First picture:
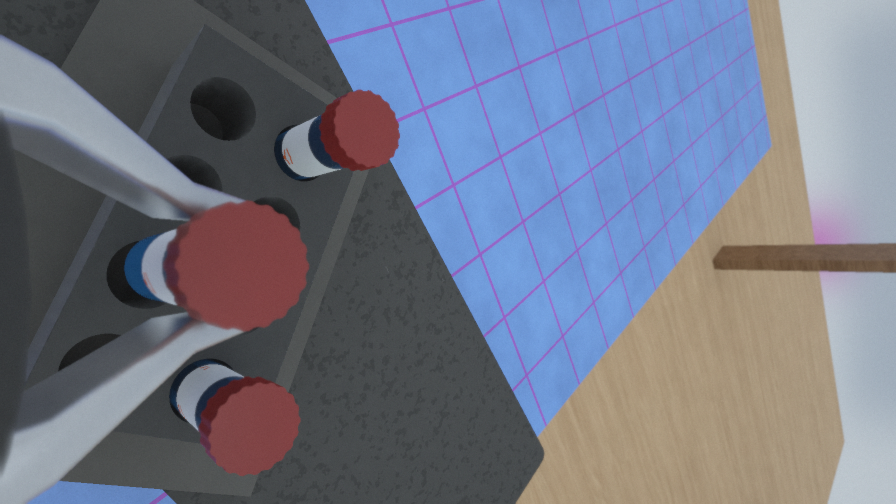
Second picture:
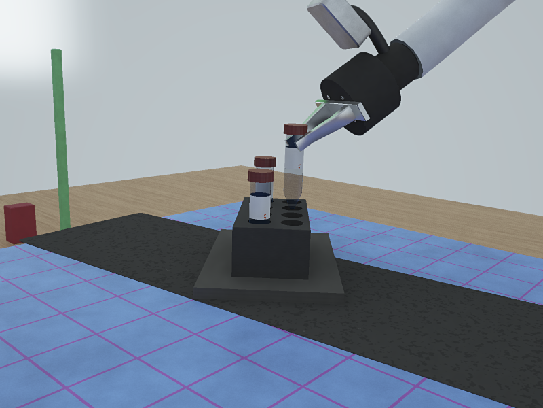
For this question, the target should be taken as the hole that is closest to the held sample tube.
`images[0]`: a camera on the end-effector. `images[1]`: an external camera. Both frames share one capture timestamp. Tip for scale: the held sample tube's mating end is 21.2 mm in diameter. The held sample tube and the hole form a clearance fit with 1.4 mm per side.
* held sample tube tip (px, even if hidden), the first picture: [151, 267]
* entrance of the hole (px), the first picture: [147, 274]
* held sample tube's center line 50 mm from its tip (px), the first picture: [189, 266]
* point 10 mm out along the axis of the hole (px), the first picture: [153, 275]
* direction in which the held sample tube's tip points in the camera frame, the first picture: [-0.66, 0.03, 0.75]
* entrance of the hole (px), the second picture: [291, 208]
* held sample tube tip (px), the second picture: [291, 208]
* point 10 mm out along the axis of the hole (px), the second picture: [292, 199]
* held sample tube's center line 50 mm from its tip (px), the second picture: [293, 165]
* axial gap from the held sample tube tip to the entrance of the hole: 0.2 mm
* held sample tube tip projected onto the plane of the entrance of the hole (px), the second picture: [291, 208]
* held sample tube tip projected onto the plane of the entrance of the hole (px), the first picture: [151, 267]
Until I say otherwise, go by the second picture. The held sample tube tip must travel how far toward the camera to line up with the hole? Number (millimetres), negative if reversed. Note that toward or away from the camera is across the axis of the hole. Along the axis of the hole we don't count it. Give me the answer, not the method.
-2.5
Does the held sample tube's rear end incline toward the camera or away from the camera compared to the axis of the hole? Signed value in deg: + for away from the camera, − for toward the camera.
-1
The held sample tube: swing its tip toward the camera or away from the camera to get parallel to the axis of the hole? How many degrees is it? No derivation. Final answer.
toward, 1 degree
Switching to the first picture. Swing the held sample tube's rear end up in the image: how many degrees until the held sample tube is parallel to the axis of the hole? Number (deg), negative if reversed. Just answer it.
-1
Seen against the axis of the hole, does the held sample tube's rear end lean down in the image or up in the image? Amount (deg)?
up, 1 degree
